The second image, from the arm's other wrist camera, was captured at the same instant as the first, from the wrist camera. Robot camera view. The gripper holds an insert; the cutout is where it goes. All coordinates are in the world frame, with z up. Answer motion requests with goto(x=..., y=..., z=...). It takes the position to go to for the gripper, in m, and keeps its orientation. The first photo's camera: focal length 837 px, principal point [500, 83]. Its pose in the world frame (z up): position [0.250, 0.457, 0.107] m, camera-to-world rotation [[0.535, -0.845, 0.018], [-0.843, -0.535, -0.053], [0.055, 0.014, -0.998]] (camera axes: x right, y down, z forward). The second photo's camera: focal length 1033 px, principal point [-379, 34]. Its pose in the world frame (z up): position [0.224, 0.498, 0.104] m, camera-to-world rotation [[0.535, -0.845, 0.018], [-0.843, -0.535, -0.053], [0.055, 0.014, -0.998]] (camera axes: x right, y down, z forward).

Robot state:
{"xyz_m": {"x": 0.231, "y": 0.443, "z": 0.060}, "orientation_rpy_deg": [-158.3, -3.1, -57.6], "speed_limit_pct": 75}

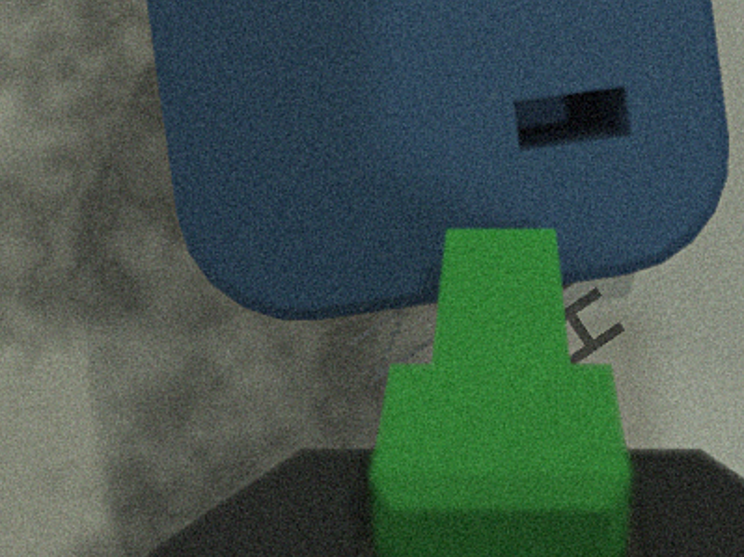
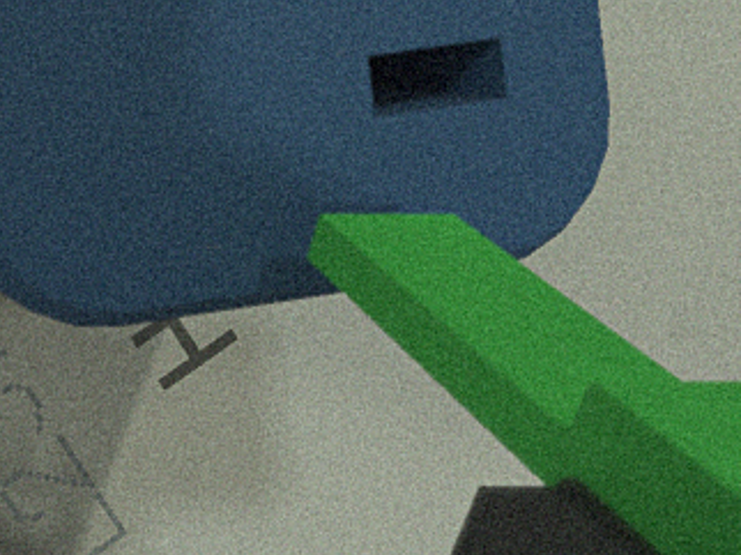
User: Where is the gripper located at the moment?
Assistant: {"x": 0.231, "y": 0.443, "z": 0.060}
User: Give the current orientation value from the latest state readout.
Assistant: [-158.3, -3.1, -57.6]
